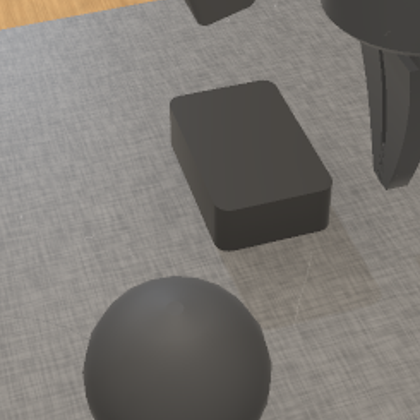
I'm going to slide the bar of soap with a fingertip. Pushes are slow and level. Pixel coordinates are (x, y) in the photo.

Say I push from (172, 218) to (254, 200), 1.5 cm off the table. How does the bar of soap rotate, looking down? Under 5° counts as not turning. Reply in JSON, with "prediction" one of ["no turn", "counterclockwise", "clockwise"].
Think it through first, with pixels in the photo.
In the photo, it goes mostly right.
The center of mass is at (246, 160).
The push's line passes below the center of mass.
Pushing right, below the center of mass, turns it counterclockwise.
Answer: {"prediction": "counterclockwise"}
